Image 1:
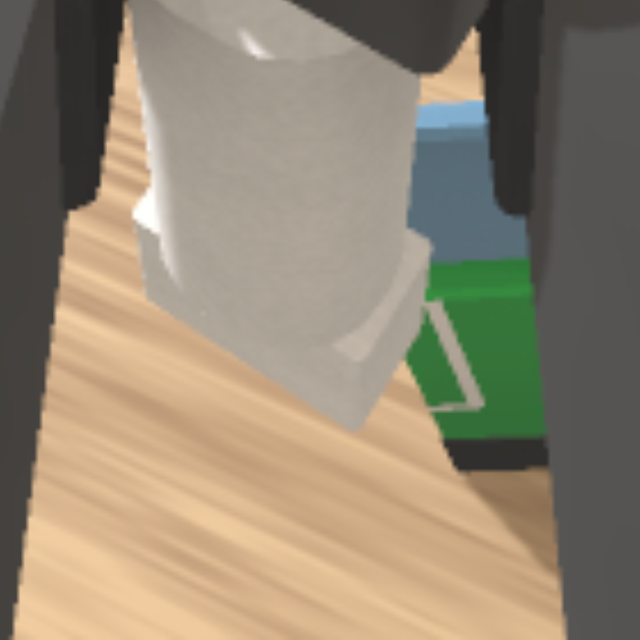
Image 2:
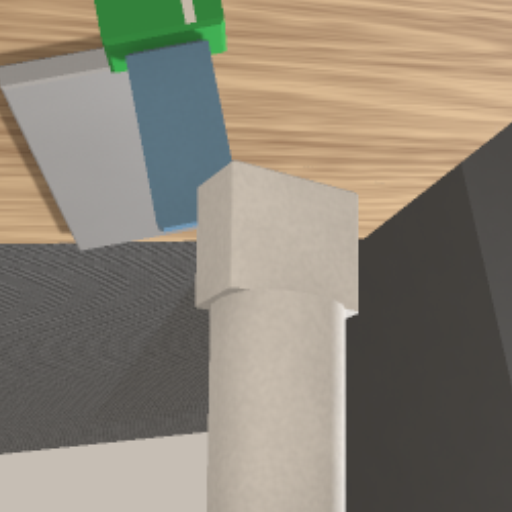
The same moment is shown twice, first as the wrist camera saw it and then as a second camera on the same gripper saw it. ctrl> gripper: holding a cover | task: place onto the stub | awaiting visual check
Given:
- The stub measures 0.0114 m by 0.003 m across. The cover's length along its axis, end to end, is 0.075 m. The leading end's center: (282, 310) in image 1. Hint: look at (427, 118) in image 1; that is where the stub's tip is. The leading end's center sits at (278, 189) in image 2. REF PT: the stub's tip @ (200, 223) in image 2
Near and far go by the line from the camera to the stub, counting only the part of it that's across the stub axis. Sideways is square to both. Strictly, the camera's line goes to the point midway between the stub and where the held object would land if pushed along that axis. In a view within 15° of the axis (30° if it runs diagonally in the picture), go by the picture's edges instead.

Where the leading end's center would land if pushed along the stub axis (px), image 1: (293, 328)
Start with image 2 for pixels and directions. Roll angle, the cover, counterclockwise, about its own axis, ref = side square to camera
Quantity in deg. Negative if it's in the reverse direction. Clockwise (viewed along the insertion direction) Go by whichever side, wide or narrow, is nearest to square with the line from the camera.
-32
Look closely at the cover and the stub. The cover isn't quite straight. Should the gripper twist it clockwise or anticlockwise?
anticlockwise
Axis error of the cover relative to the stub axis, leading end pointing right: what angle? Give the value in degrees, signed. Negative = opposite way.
12
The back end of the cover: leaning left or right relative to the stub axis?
Left
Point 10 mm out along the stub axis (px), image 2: (214, 294)
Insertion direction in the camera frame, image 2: [-0.19, -0.97, 0.12]
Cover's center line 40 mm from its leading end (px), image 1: (278, 54)
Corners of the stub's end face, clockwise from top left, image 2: (163, 228), (236, 214), (237, 218), (164, 232)
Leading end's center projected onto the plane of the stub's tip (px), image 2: (273, 160)
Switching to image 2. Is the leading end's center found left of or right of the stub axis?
Right
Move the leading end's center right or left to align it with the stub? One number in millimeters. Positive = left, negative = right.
10.4
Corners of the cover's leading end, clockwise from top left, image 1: (213, 191), (424, 323), (356, 437), (141, 297)
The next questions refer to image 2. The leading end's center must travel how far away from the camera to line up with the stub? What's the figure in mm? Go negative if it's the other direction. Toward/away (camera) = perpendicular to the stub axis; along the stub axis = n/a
14.4
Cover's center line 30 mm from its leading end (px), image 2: (276, 440)
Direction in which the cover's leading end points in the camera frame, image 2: [0.01, -0.99, 0.13]
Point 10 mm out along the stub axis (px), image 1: (404, 58)
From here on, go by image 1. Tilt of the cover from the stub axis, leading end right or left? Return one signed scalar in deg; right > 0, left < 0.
-10
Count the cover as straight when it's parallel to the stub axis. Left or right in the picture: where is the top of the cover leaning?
Right
